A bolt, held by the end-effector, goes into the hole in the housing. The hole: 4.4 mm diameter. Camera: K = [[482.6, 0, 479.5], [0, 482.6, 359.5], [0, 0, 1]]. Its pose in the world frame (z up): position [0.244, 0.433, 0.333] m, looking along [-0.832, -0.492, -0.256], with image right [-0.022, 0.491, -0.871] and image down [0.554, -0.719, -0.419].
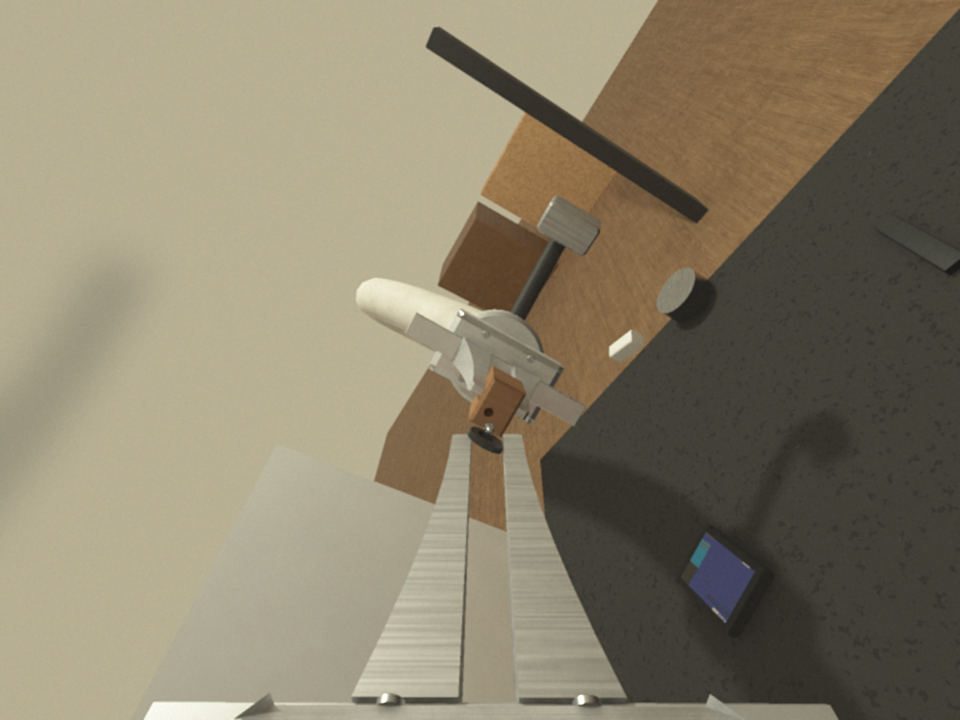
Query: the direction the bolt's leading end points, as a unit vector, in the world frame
[-0.89, -0.36, -0.28]
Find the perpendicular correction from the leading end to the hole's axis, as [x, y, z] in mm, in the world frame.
[0.5, -0.8, -0.6]
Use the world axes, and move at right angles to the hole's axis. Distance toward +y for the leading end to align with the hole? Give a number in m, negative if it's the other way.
-0.0008
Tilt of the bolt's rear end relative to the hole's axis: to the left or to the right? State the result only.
Left
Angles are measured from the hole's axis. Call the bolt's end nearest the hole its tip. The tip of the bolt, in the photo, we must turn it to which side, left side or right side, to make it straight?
left
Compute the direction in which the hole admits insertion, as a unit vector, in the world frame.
[-0.90, -0.38, -0.20]
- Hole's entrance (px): [488, 412]
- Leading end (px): [489, 427]
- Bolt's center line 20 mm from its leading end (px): [485, 442]
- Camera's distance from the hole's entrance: 22.3 cm
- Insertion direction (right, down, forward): [0.01, -0.14, 0.99]
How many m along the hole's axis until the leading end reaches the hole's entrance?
Hard to tell from nearly end-on: roughly 0.0220 to 0.0450 m. A look from the side would settle it.
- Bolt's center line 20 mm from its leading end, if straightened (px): [489, 443]
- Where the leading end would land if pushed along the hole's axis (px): [488, 410]
